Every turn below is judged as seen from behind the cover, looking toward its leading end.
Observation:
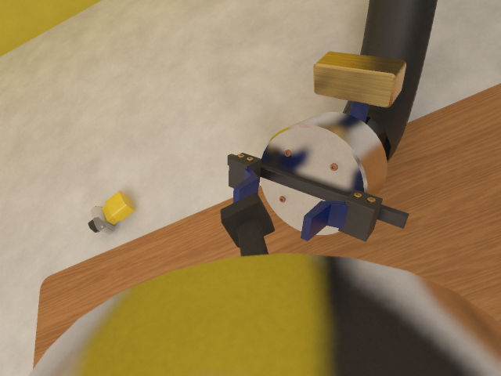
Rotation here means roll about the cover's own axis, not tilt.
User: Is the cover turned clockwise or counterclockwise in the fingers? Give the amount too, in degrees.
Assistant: counterclockwise, 26°

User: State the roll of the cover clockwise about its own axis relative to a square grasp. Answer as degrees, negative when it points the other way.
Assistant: -26
